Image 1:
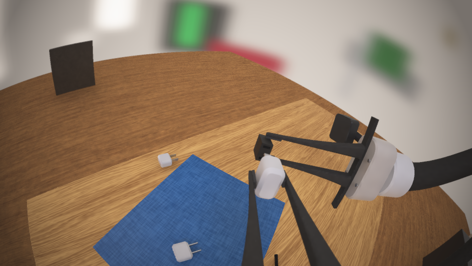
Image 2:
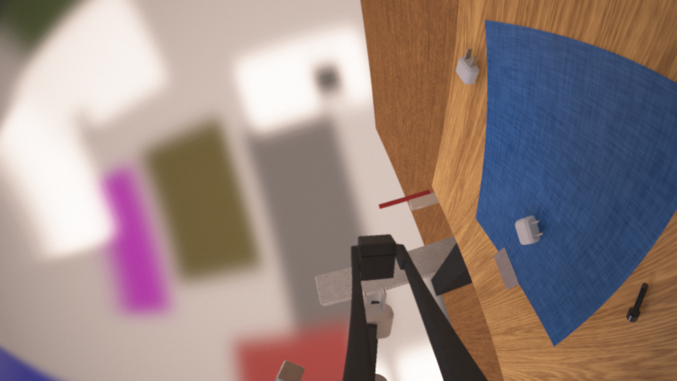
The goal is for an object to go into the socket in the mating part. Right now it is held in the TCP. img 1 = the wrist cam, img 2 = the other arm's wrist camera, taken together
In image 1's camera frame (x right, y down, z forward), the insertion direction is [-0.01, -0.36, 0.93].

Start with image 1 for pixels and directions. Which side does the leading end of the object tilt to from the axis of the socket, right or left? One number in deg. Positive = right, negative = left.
+2
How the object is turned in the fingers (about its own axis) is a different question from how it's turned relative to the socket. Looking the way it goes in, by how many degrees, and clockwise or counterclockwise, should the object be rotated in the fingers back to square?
It should be rotated 17° counterclockwise back to square.
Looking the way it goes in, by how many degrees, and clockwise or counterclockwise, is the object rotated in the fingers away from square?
It's rotated 17° clockwise away from square.
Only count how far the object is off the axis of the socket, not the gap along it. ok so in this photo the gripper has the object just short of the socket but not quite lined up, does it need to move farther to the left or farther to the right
farther to the right
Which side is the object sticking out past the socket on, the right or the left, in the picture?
left
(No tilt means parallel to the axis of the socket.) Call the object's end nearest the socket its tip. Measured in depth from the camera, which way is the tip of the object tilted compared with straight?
Away from the camera
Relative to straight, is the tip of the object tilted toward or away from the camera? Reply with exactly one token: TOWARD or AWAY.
AWAY
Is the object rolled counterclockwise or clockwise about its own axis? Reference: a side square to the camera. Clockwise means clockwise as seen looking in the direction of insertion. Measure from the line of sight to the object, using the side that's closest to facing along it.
clockwise
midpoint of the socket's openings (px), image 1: [264, 153]
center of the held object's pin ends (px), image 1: [264, 160]
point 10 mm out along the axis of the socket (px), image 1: [265, 158]
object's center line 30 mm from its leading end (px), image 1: [268, 179]
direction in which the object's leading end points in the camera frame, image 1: [0.04, -0.33, 0.94]
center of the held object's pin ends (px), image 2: [374, 292]
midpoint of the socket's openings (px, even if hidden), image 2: [375, 274]
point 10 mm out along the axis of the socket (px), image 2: [374, 288]
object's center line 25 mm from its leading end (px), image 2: [371, 319]
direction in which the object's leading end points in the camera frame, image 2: [0.00, -0.95, -0.30]
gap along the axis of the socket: 15 mm
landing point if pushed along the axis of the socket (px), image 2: [375, 273]
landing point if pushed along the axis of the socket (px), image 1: [262, 153]
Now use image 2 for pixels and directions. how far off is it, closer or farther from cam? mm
farther, 2 mm
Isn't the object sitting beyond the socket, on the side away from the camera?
Yes
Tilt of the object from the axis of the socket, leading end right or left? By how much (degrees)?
right, 1 degree
